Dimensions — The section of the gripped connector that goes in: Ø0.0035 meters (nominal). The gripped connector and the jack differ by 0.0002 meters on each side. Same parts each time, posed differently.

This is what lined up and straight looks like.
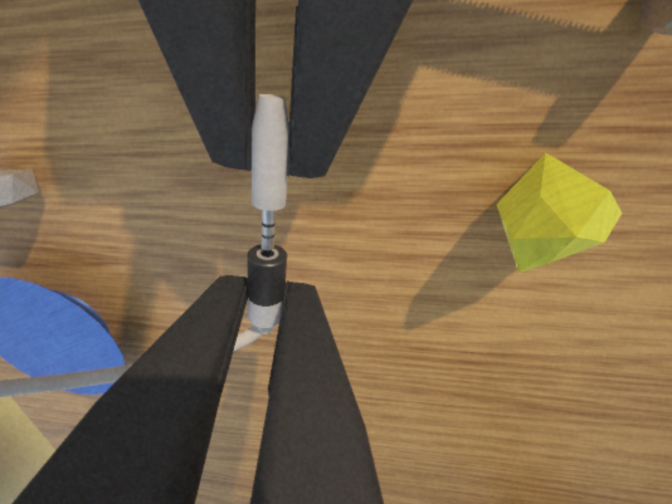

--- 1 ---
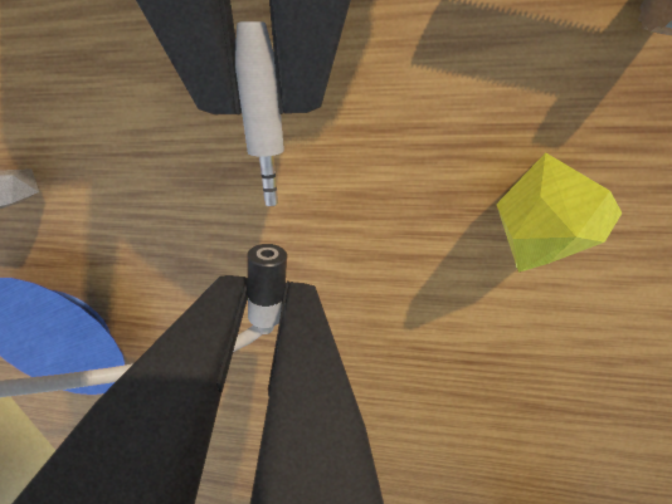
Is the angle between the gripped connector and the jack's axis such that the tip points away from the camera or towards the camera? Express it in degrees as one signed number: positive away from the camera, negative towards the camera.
-2
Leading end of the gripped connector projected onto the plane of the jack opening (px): (270, 251)
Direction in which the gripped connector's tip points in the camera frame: [0.02, 0.86, 0.51]
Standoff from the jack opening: 1.48 cm

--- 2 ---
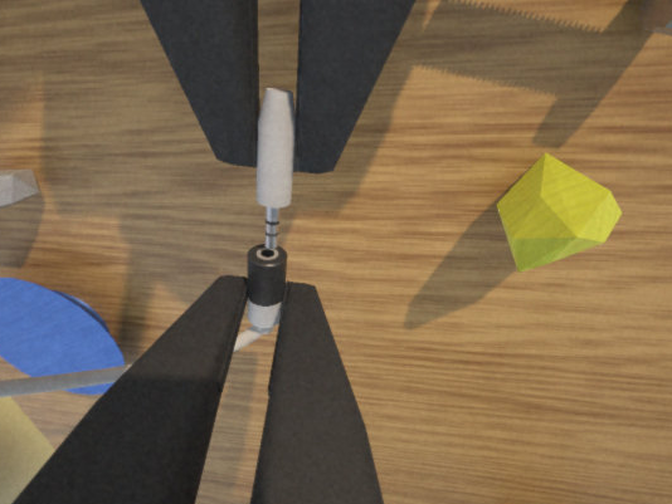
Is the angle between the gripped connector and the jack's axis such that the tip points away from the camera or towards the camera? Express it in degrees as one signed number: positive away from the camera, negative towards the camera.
0
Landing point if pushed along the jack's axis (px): (270, 256)
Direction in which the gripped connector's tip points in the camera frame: [-0.13, 0.85, 0.52]
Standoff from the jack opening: 0.33 cm

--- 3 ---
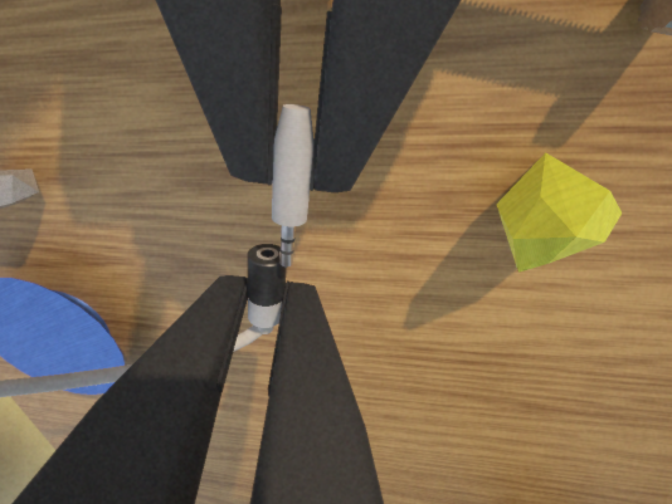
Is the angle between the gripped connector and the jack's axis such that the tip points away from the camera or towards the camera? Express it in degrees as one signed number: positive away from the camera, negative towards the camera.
0
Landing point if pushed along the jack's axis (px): (285, 267)
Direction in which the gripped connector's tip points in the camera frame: [-0.12, 0.84, 0.52]
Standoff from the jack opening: 0.12 cm

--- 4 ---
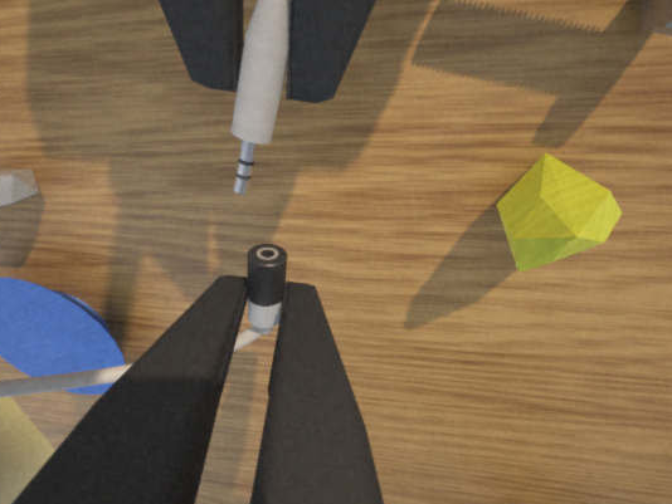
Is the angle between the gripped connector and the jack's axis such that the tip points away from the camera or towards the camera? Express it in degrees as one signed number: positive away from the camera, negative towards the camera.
3
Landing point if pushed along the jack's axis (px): (242, 258)
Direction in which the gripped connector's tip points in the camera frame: [-0.30, 0.80, 0.52]
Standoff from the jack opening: 1.94 cm

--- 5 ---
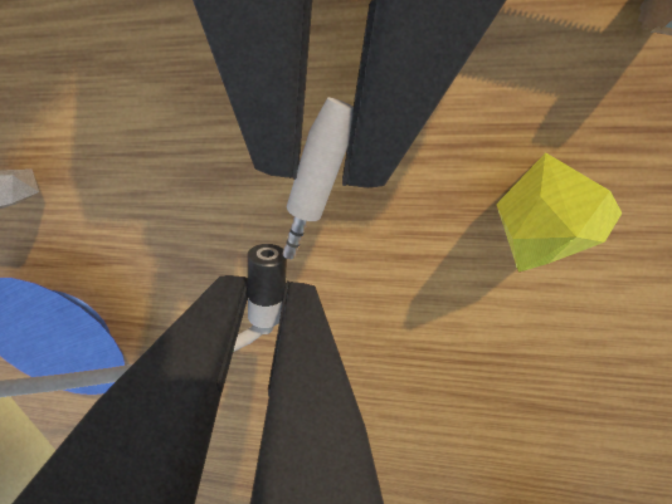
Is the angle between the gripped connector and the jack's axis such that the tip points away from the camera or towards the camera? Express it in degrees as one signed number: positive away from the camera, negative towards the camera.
2
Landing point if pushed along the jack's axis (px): (287, 268)
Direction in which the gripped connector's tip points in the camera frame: [-0.32, 0.80, 0.52]
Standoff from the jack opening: 0.40 cm

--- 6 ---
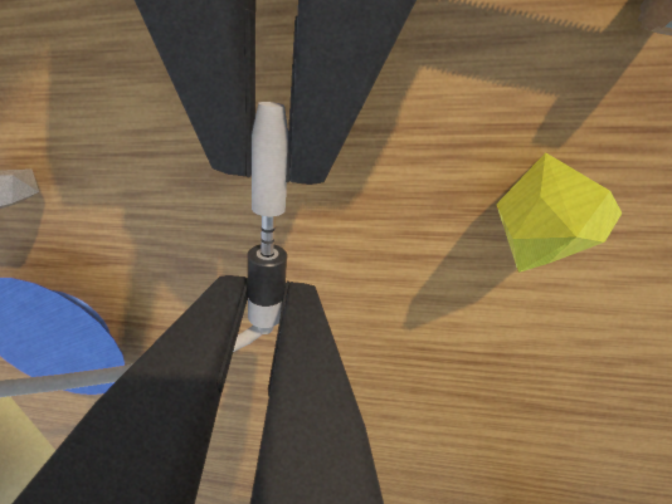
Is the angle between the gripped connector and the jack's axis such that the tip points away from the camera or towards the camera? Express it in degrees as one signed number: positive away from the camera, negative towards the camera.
0
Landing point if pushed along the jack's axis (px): (267, 253)
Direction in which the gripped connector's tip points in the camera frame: [-0.12, 0.84, 0.52]
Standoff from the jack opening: 0.01 cm

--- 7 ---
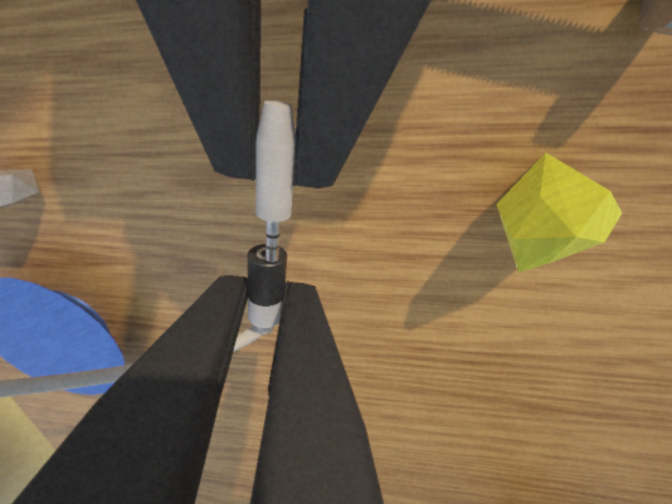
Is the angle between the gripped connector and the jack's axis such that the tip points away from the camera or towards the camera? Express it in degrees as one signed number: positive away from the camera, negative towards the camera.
0
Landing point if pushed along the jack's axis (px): (271, 263)
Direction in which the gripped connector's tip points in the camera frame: [-0.12, 0.84, 0.52]
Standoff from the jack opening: 0.12 cm
